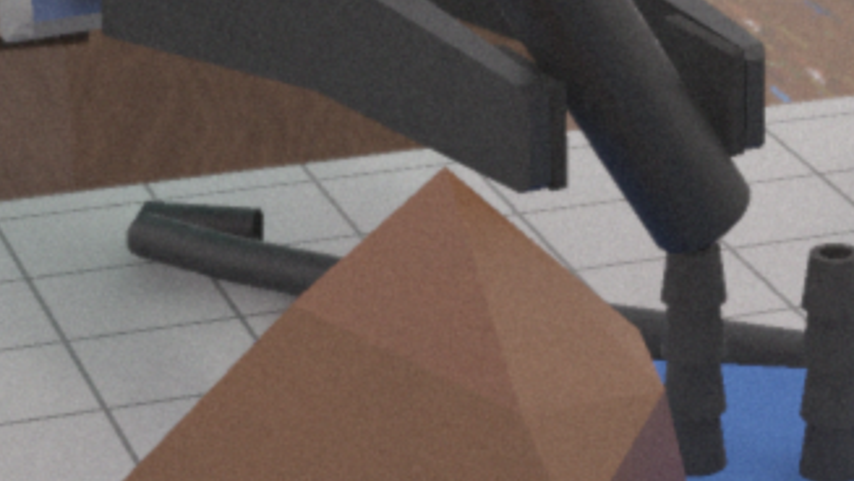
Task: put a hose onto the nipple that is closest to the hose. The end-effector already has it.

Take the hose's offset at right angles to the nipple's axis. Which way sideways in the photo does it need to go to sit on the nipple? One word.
left
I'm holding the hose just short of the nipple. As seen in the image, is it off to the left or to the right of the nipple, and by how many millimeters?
To the right, 1.1 mm
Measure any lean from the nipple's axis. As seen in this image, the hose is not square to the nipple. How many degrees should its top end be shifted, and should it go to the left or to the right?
28 degrees, to the right
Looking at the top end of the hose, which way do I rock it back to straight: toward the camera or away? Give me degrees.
Away from the camera, 15°
